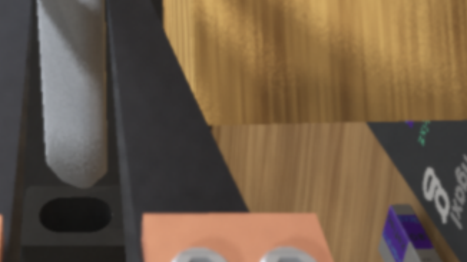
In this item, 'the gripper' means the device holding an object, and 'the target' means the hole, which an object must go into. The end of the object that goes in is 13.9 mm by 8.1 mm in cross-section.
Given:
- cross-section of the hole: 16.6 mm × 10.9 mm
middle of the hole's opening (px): (75,214)
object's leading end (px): (77,177)
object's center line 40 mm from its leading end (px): (71,20)
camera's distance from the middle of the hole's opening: 19.0 cm
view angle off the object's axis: 48°
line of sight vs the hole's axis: 45°
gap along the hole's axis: 11.9 mm
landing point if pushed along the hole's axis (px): (79,218)
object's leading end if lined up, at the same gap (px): (72,174)

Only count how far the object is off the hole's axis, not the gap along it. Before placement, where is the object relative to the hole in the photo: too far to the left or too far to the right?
It's too far to the right.

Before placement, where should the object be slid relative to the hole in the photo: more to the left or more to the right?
It should be slid more to the left.

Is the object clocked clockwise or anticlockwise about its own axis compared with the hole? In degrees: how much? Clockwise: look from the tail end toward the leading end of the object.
clockwise, 28°

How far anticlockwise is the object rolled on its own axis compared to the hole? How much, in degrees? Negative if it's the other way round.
-28

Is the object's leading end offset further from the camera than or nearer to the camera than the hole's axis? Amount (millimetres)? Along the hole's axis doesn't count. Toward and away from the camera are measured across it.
nearer, 1.3 mm

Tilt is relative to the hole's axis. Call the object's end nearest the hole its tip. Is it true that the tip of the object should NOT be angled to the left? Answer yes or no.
yes

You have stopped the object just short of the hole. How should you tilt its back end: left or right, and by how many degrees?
Left, 2°
